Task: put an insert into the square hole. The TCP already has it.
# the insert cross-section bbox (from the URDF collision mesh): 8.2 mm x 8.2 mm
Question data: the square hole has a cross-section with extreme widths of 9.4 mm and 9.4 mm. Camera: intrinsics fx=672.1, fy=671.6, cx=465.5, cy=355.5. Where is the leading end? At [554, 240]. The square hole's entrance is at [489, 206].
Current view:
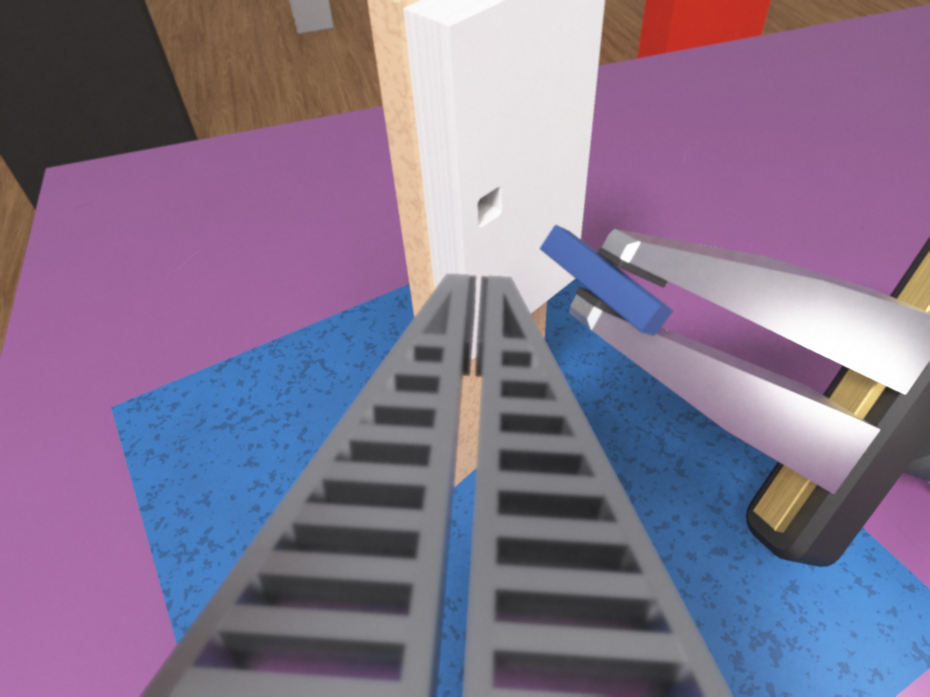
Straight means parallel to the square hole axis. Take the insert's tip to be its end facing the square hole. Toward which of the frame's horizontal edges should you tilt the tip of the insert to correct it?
Toward the bottom edge

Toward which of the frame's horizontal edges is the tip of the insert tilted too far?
Toward the top edge

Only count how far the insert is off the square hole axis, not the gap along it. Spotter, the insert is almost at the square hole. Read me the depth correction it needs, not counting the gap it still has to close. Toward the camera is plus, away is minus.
+3.4 mm

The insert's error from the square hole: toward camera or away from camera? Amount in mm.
Away from camera, 3.4 mm.

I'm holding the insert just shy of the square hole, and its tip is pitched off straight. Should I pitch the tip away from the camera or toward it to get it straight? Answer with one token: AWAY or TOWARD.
TOWARD

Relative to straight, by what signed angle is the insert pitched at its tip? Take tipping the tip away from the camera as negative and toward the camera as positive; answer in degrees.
-6.7°

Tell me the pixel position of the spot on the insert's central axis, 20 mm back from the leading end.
[603, 278]

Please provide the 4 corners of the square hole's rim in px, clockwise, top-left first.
[478, 200], [500, 186], [500, 212], [479, 227]

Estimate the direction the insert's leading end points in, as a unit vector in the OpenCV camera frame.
[-0.57, -0.61, 0.55]

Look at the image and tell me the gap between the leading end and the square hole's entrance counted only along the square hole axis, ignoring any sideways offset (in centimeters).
2.27

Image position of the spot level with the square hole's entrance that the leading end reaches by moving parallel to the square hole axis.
[496, 208]

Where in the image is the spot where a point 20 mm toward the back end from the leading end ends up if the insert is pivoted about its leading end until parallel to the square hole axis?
[612, 271]
